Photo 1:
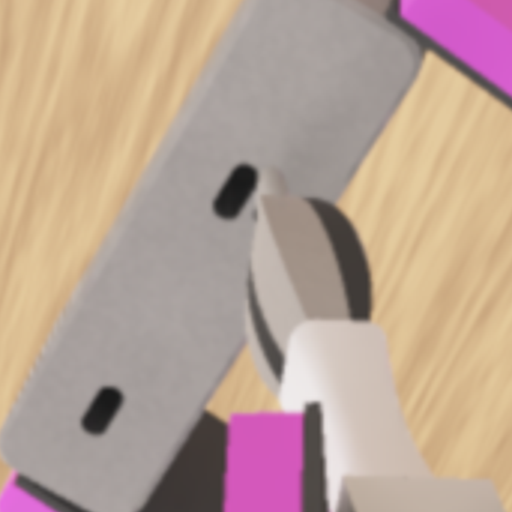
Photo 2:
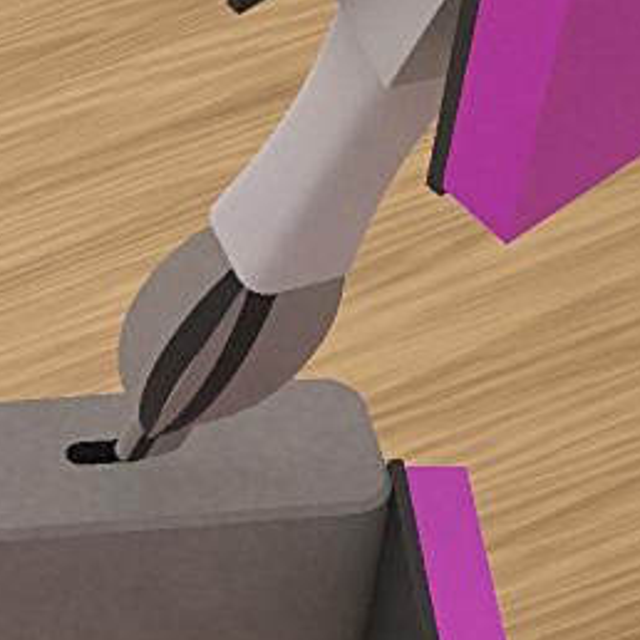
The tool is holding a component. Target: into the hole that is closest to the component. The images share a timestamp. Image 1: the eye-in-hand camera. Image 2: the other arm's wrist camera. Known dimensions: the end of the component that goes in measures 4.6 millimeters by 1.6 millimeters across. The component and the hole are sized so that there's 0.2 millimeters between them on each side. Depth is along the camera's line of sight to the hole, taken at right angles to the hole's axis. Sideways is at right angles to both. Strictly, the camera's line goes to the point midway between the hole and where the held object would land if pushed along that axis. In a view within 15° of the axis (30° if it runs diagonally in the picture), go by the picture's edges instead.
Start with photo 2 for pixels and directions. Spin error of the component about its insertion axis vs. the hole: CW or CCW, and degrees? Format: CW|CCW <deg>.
CCW 19
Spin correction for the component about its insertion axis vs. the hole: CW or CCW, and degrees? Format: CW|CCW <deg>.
CW 19
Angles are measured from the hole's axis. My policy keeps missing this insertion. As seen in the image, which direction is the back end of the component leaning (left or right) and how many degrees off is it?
Right, 15 degrees
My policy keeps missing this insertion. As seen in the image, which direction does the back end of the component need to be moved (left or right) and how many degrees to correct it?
Left, 15 degrees
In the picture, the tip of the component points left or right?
left
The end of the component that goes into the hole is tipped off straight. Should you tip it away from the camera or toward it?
toward
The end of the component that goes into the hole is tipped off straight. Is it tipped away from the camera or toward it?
away
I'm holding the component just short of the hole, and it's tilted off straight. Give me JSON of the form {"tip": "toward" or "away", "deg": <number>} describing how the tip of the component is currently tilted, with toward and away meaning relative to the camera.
{"tip": "away", "deg": 16}
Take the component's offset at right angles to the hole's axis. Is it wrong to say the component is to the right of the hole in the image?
No
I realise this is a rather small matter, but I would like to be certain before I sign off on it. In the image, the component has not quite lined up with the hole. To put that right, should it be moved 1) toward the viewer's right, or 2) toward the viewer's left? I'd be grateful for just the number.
2
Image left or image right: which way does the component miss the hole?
Image right
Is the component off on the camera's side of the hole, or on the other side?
the camera's side
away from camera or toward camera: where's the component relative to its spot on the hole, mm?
toward camera, 1.3 mm
